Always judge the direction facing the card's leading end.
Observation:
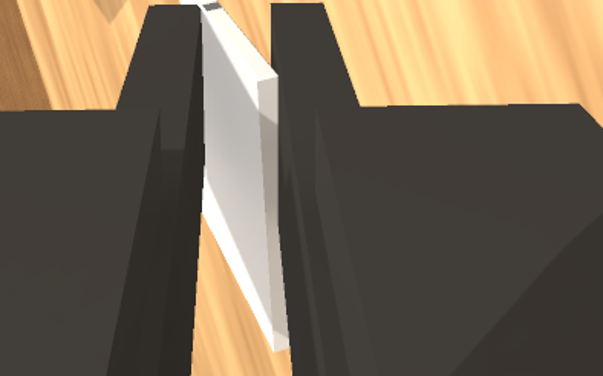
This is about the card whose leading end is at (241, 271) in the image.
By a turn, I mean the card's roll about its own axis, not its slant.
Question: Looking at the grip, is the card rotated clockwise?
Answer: Yes

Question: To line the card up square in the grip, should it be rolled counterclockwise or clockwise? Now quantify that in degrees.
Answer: Counterclockwise, 20°
